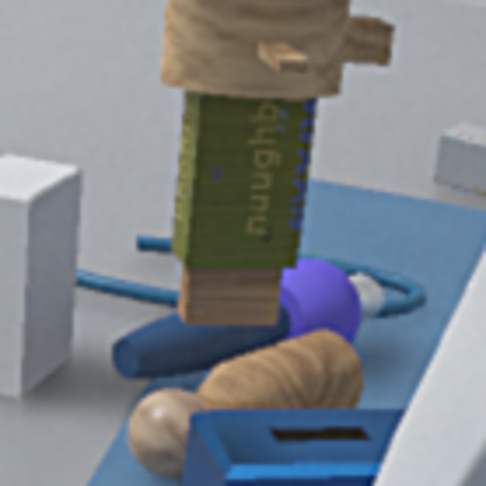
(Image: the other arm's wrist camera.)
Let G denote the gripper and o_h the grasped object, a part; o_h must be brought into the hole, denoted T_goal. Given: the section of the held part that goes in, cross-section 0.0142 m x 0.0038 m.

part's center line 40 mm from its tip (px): [254, 54]
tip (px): [227, 319]
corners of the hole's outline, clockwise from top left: [267, 428], [362, 427], [372, 440], [276, 441]
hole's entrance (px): [320, 434]
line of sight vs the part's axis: 68°
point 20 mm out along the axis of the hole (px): [339, 304]

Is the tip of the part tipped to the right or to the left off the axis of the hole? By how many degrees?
0°
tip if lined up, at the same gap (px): [330, 367]

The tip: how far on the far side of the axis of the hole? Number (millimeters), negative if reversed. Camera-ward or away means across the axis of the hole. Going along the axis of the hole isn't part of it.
11.9
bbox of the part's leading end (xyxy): [180, 315, 273, 324]
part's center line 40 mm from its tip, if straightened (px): [254, 55]
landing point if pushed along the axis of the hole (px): [219, 384]

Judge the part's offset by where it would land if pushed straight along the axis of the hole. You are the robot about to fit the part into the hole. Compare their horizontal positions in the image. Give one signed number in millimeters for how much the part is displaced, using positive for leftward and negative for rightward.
+15.6 mm

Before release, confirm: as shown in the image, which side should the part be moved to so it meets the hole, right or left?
Right

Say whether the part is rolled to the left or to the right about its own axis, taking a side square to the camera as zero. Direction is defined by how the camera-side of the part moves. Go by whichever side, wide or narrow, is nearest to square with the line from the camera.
right
